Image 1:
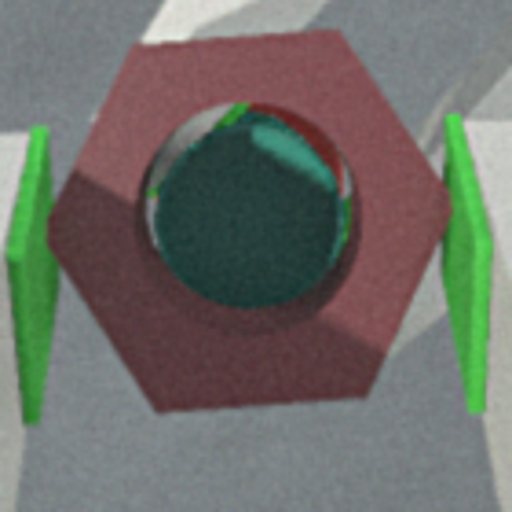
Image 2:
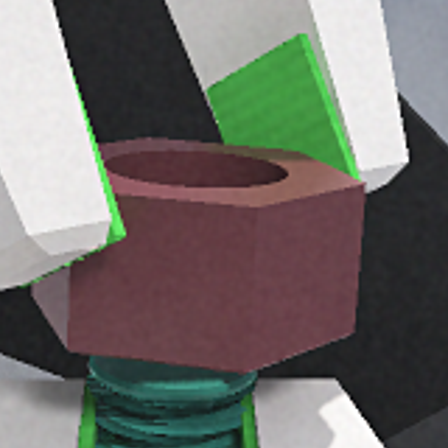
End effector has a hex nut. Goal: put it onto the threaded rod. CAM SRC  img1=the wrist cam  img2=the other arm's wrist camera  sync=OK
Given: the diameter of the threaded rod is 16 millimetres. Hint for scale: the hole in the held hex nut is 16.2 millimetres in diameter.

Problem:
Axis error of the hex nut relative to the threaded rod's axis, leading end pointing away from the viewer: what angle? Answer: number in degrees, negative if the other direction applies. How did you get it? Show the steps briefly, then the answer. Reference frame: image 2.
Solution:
If it were straight, the hex nut would be seen about 71° from end-on
It's seen about 72° from end-on
Its tail end leans 72 - 71 = 1° away from the viewer, so its leading end points toward the viewer
=> -1
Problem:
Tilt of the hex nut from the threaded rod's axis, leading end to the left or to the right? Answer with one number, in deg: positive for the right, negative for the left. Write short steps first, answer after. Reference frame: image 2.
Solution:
Leading end at (188, 316)
10 mm back along its center line: (193, 207)
If it were straight, that would be at (193, 208)
The difference has a component of 0.3 px to the right
At about 11.34 px/mm, that's 0.3 / 11.34 = 0.0 mm
Its tail end leans asin(0.0 / 10) = 0° that way
=> 0
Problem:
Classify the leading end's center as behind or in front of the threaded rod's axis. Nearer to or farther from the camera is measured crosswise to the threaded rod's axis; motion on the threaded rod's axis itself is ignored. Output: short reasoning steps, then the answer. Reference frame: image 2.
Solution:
Leading end at (188, 316), threaded rod at (172, 358)
Gap along the axis ≈ 4.5 mm
Pushed straight on, it lands at (185, 364)
Its miss has a component of 4.7 px toward the viewer
Scale that way ≈ 3.95 px/mm
Offset = 4.7 / 3.95 = 1.2 mm
=> In front
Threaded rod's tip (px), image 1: (249, 220)
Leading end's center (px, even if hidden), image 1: (249, 203)
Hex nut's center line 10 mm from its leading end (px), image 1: (248, 214)
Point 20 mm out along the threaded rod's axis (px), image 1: (250, 244)
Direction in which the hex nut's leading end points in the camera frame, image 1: [0.00, 0.12, 0.99]
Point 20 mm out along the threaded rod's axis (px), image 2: (183, 144)
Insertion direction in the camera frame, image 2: [-0.04, 0.98, 0.21]
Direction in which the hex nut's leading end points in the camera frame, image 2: [-0.05, 0.98, 0.20]
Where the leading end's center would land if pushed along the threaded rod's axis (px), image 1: (249, 199)
